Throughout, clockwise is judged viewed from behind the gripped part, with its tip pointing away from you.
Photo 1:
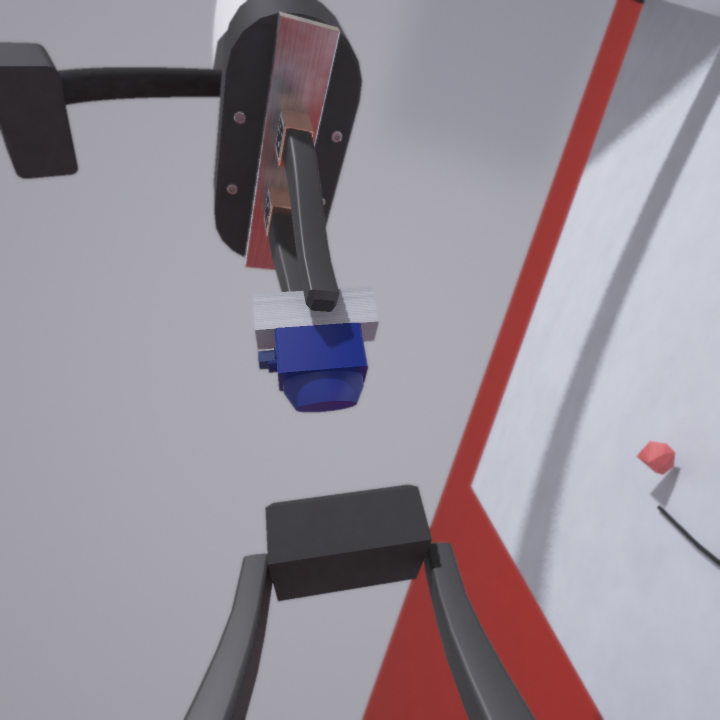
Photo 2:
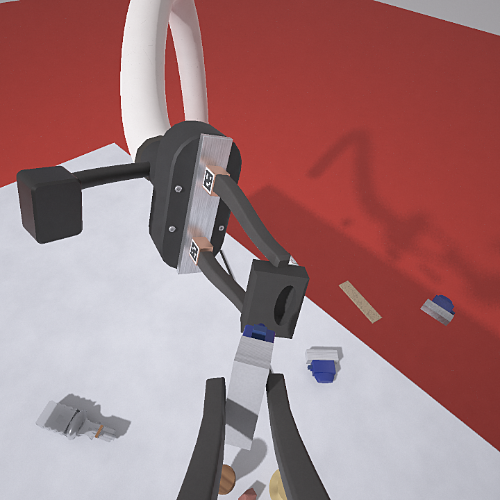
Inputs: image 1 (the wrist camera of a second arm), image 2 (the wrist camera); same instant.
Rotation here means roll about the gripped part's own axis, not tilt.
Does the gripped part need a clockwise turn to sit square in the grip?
no

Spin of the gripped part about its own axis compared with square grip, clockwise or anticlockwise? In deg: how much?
clockwise, 12.5°
